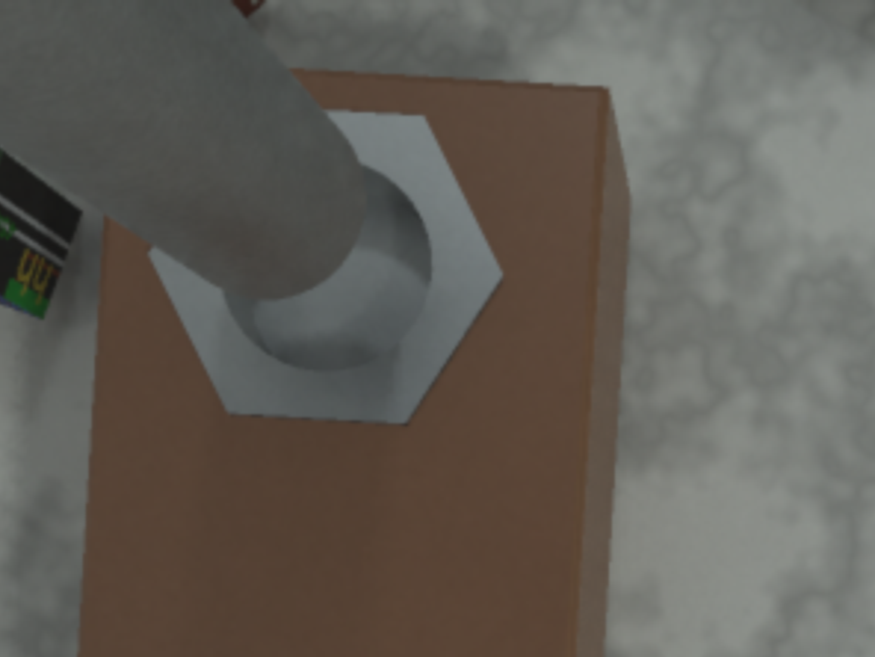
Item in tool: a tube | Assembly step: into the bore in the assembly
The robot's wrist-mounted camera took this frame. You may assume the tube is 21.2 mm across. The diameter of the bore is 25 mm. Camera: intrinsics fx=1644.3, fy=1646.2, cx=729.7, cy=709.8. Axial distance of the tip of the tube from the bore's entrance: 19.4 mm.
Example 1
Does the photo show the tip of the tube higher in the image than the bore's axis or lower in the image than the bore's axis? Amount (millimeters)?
1.6 mm higher
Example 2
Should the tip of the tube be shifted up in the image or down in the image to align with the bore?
Down
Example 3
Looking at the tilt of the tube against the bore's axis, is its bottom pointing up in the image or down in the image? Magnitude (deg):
1° up
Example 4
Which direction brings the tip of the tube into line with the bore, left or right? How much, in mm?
1.4 mm right
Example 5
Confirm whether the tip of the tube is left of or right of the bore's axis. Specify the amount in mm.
1.4 mm left
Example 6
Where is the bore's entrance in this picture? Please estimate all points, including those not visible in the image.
[325, 264]
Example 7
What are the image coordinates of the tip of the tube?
[266, 198]
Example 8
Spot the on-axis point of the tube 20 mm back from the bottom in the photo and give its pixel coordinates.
[196, 137]
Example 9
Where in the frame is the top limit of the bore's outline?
[325, 157]
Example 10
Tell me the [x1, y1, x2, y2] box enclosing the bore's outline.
[219, 157, 432, 371]
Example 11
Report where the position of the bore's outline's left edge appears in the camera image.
[218, 264]
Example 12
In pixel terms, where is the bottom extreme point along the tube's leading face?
[267, 300]
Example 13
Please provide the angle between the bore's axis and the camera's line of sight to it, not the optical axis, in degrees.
20
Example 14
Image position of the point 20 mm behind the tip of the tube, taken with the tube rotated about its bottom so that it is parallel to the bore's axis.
[205, 131]
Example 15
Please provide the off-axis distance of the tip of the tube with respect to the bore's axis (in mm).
2.2
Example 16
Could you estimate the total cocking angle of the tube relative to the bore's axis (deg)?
3
